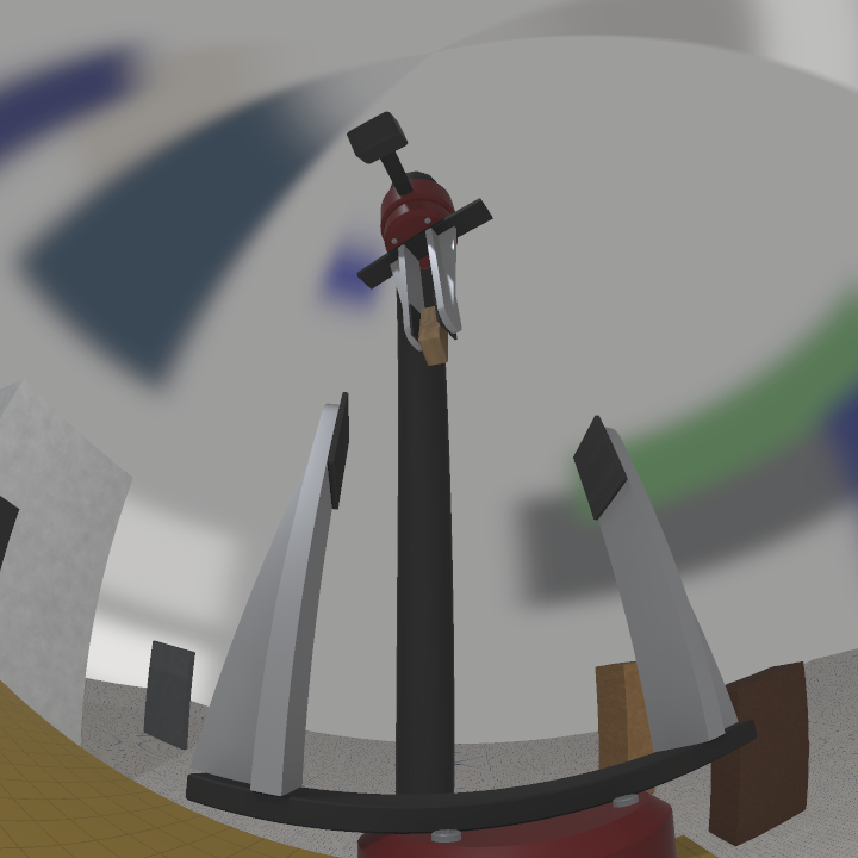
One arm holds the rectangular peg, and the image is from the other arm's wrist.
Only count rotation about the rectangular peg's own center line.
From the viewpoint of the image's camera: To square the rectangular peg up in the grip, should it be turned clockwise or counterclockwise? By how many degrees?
Counterclockwise, 18°
